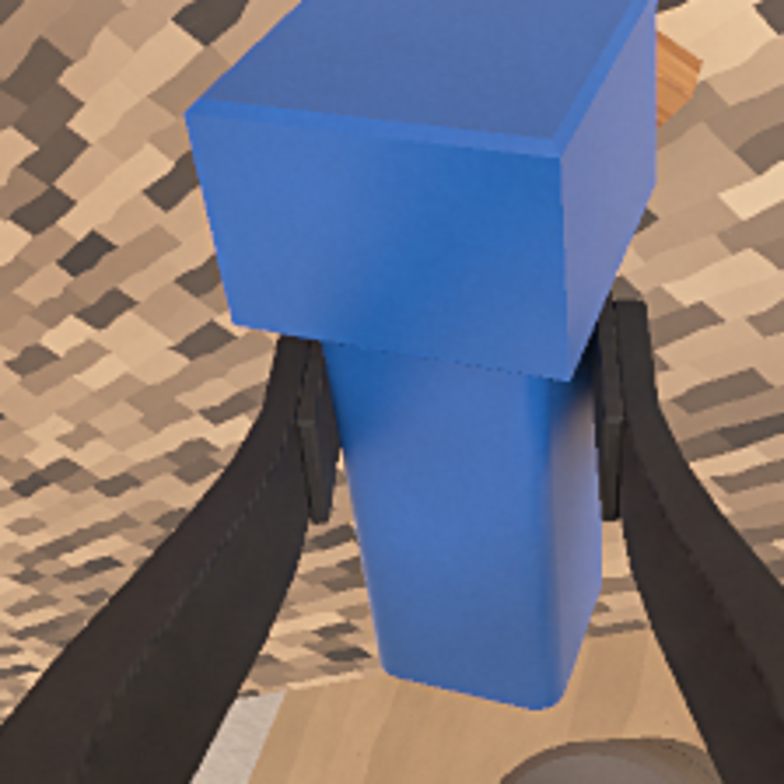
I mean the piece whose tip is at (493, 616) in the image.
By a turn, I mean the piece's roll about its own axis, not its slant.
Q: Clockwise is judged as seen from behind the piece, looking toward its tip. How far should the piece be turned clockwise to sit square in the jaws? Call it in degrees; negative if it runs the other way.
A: -18

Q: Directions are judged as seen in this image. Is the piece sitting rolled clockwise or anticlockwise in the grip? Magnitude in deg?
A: 18° clockwise

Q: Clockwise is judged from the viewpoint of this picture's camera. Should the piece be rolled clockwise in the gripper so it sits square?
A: No

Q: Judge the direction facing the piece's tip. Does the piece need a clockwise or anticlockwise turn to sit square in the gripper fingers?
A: Clockwise
